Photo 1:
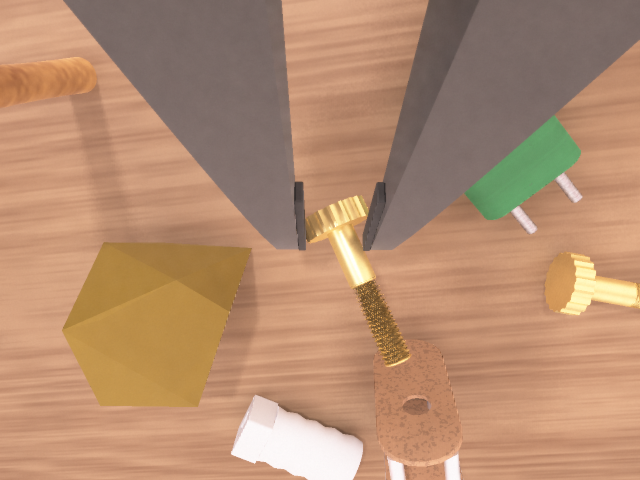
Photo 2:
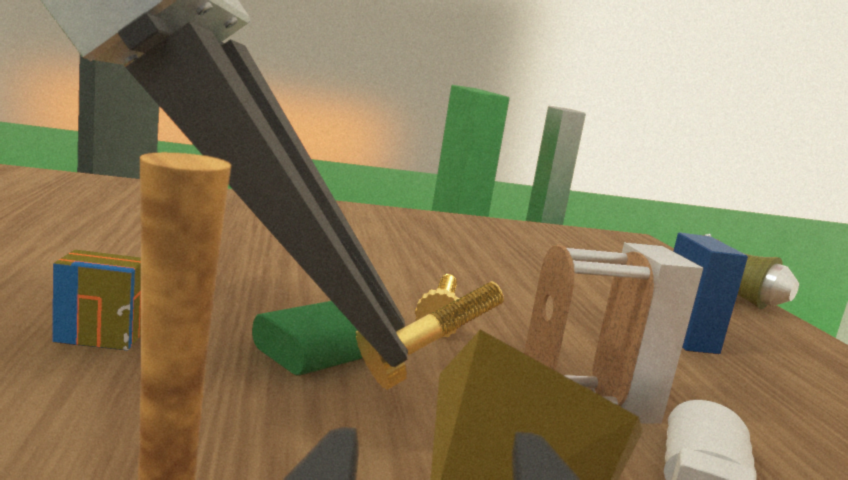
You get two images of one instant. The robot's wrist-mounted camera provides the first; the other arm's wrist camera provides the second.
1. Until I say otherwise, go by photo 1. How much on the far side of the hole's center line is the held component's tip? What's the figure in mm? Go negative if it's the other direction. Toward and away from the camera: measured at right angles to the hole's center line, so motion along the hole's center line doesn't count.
-7

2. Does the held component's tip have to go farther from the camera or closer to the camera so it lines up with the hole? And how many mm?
7 mm farther

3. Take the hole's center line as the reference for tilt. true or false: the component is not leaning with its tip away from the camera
true

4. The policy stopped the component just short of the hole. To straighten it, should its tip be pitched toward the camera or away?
Its tip should be pitched away from the camera.

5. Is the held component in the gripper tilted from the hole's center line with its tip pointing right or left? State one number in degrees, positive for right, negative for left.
17

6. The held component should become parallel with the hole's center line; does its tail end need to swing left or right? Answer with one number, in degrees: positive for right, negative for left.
17
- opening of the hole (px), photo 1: [416, 404]
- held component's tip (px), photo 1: [398, 361]
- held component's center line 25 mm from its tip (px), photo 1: [368, 293]
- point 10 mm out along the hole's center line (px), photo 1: [413, 382]
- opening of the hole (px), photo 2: [547, 307]
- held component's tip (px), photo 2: [496, 292]
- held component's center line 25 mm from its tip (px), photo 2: [444, 320]
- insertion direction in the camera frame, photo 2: [0.97, 0.09, 0.24]
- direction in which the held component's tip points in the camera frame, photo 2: [0.83, -0.40, 0.37]
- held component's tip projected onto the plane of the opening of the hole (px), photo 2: [554, 296]
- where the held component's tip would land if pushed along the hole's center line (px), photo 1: [406, 418]

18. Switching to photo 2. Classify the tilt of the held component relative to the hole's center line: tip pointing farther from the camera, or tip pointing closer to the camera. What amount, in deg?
9 degrees farther

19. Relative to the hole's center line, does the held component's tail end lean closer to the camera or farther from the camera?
closer

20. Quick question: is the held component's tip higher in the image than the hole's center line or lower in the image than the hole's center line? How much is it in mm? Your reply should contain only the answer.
5 mm higher
